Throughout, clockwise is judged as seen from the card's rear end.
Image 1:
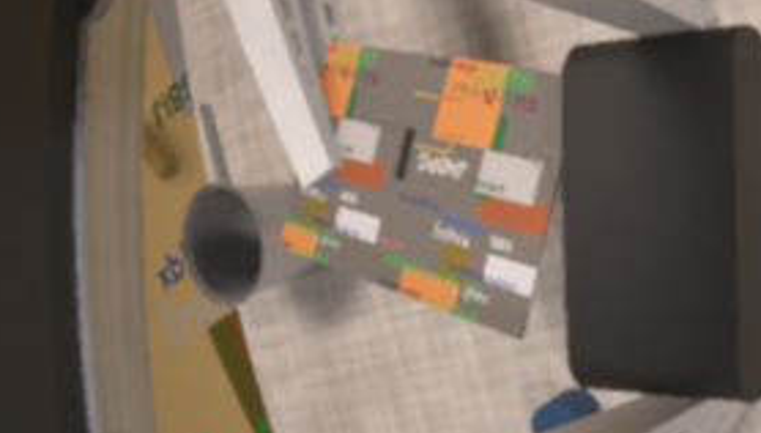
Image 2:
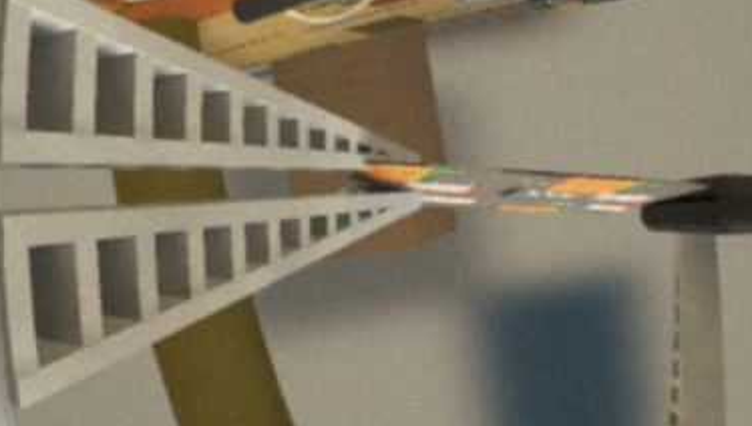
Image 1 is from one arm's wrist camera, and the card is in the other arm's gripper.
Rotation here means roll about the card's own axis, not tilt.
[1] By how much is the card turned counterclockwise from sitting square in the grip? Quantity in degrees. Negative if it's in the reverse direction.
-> 10
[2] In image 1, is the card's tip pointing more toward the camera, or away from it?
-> Toward
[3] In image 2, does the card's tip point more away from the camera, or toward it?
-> Away
